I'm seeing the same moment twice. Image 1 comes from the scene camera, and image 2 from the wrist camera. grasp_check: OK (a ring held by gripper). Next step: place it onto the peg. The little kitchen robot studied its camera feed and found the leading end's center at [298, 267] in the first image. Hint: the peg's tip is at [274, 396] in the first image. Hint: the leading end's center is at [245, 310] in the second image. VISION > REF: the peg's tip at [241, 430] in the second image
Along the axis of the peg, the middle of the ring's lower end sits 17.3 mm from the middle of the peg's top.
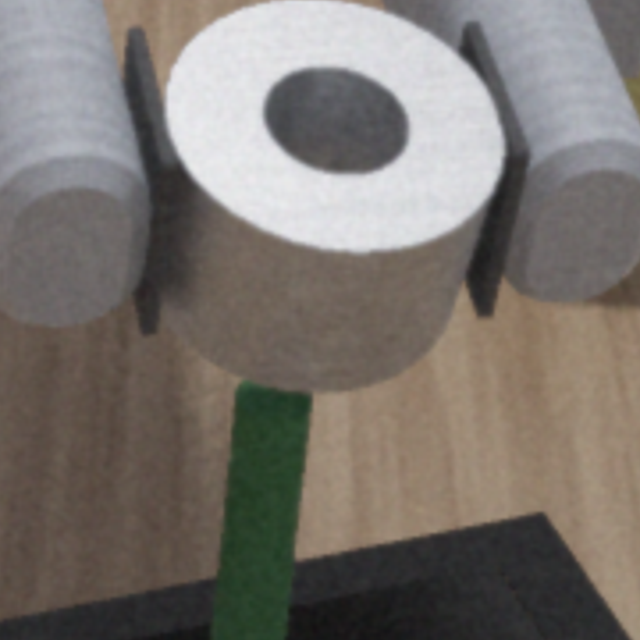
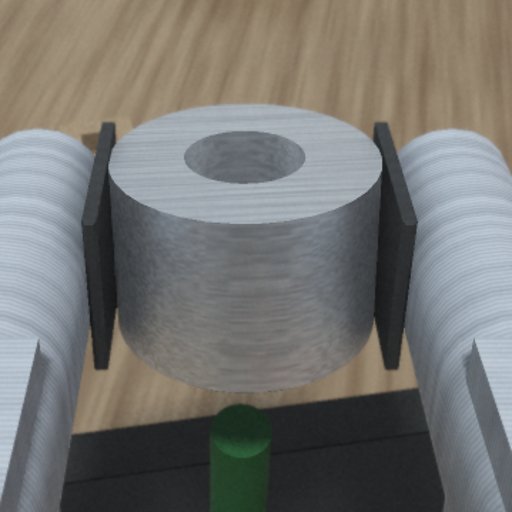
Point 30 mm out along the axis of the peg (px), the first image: [304, 124]
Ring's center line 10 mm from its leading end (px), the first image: [317, 192]
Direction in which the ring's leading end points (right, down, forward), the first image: [-0.21, 0.63, 0.74]
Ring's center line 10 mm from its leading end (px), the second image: [245, 232]
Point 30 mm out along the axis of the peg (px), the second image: [248, 253]
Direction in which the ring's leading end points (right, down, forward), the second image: [0.02, 0.93, 0.37]
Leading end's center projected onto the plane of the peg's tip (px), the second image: [241, 404]
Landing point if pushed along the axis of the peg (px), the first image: [281, 420]

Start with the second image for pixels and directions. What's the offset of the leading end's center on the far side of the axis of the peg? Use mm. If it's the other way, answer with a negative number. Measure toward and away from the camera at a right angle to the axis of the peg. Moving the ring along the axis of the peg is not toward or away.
3.6

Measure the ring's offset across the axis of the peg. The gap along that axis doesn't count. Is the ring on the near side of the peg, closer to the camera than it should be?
No

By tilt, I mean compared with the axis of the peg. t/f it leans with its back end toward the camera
false

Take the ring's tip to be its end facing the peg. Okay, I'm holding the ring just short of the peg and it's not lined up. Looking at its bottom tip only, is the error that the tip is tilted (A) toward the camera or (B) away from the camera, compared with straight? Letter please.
A

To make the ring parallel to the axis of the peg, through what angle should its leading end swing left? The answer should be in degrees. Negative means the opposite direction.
2

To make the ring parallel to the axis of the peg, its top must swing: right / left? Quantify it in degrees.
2° right
